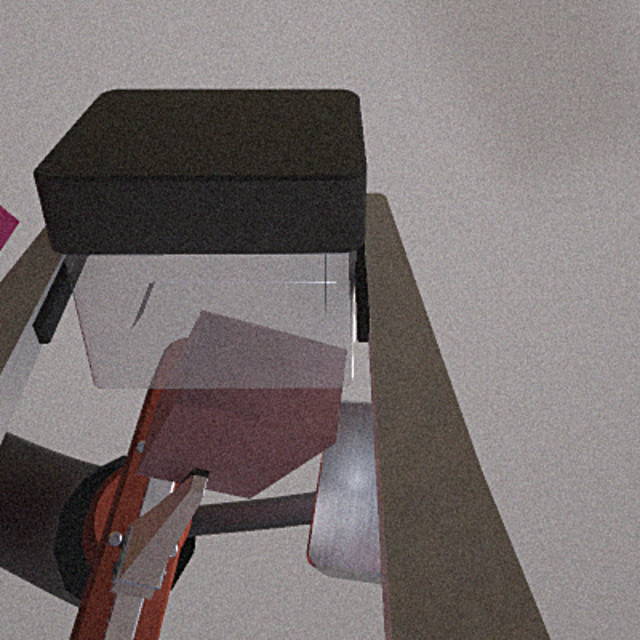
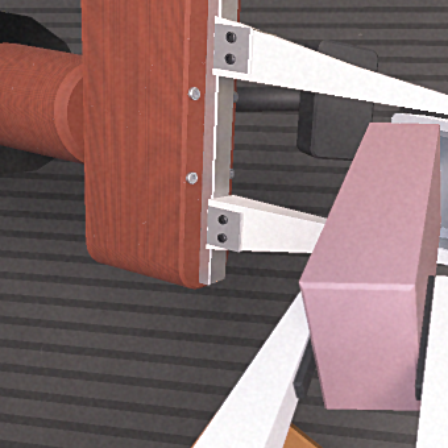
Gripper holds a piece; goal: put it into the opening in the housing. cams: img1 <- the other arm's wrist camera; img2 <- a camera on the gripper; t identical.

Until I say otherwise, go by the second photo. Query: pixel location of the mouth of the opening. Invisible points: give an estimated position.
[425, 190]
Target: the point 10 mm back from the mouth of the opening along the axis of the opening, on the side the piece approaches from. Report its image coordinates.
[410, 193]
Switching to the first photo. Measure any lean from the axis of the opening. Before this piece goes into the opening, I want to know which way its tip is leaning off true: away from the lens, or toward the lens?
Toward the lens
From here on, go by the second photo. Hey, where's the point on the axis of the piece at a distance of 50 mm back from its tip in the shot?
[384, 272]
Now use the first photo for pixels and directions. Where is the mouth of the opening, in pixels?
[234, 325]
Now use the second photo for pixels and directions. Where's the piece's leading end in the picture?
[407, 174]
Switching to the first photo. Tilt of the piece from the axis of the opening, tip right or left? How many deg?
Right, 15 degrees
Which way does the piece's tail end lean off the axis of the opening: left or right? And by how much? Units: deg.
Left, 15 degrees
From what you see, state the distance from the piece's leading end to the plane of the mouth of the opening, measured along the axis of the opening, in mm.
13 mm
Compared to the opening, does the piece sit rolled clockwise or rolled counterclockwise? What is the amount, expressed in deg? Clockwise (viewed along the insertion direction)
Counterclockwise, 4 degrees
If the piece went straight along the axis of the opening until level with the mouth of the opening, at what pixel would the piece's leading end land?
[265, 326]
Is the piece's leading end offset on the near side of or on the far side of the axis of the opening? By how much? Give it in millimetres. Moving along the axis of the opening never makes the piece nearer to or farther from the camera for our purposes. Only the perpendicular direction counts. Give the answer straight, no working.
Near side, 1 mm
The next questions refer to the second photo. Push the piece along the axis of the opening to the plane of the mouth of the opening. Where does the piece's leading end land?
[427, 172]
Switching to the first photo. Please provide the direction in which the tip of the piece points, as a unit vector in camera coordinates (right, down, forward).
[0.34, -0.56, -0.76]
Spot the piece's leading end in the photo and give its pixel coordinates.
[268, 373]
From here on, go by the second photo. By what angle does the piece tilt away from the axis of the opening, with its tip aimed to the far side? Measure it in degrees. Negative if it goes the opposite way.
19
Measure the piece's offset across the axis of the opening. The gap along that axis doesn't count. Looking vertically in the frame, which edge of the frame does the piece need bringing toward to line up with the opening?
The bottom edge
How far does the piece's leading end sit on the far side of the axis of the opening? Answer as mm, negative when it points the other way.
-2
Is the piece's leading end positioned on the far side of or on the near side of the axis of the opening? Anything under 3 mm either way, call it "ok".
ok
